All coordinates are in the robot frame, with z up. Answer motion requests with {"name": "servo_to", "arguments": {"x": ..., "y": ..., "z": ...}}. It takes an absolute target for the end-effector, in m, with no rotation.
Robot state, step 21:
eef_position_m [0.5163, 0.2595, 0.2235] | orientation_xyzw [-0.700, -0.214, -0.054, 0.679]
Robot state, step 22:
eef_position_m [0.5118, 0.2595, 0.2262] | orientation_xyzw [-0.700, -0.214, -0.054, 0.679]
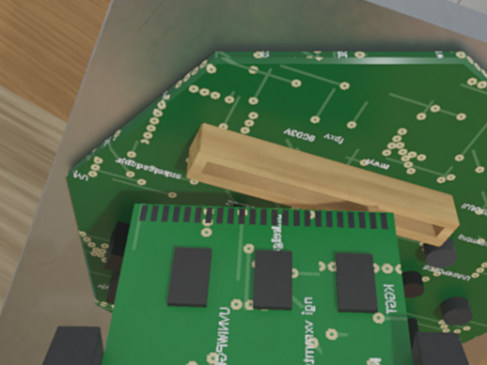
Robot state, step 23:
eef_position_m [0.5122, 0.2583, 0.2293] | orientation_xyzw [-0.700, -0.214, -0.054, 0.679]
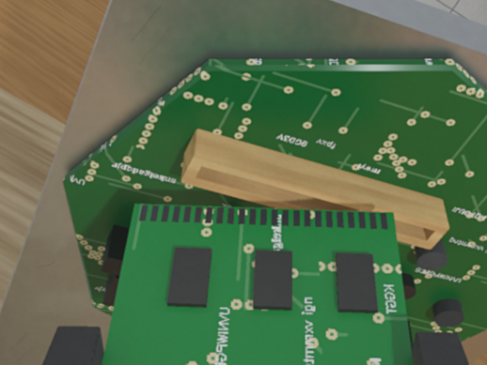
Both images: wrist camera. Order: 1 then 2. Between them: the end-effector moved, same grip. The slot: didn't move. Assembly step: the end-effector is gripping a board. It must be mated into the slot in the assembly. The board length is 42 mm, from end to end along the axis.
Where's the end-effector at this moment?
[0.5122, 0.2583, 0.2293]

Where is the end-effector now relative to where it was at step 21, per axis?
[-0.0041, -0.0012, 0.0058]

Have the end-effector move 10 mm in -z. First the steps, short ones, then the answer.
Now at [0.5122, 0.2583, 0.2293]
Move by [0.0000, 0.0000, -0.0100]
x: 0.5122 + 0.0000 = 0.5122
y: 0.2583 + 0.0000 = 0.2583
z: 0.2293 - 0.0100 = 0.2193
Final answer: {"name": "servo_to", "arguments": {"x": 0.5122, "y": 0.2583, "z": 0.2193}}

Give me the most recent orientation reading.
[-0.700, -0.214, -0.054, 0.679]
